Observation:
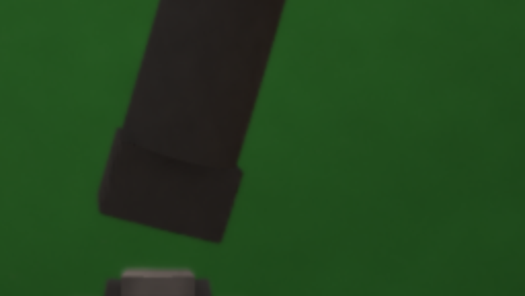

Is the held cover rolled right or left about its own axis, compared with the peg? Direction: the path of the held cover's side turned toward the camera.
Right
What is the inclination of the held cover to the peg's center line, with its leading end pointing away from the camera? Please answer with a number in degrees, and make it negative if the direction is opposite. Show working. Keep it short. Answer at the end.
If it were straight, the held cover would be seen about 76° from end-on
It's seen about 75° from end-on
Its rear end leans 76 - 75 = 1° closer to the camera, so its leading end points farther from the camera
=> +1
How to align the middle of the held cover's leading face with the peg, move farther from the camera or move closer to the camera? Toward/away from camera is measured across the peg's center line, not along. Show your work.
Leading end at x=157, y=219, peg at x=157, y=268
Gap along the axis ≈ 5.8 mm
Pushed straight on, it lands at x=157, y=260
Its miss has a component of 7.7 px farther from the camera
Scale that way ≈ 2.25 px/mm
Offset = 7.7 / 2.25 = 3.4 mm
=> Closer
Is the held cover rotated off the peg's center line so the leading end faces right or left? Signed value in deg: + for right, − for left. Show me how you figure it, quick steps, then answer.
Leading end at x=157, y=219
20 mm back along its center line: x=200, y=76
If it were straight, that would be at x=157, y=70
The difference has a component of 43.2 px right
At about 7.67 px/mm, that's 43.2 / 7.67 = 5.6 mm
Its rear end leans asin(5.6 / 20) = 16° that way, so its leading end points left
=> -16
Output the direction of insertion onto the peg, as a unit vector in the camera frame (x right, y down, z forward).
[0.00, 1.00, -0.06]
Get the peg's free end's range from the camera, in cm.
10.9 cm
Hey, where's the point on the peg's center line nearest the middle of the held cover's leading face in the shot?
x=157, y=226
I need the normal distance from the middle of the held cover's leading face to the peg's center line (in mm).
3.4
